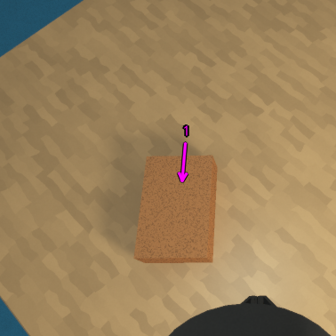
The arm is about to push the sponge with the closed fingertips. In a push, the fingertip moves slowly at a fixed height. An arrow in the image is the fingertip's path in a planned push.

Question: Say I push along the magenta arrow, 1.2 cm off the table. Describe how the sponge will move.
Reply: It slides along with almost no turn.
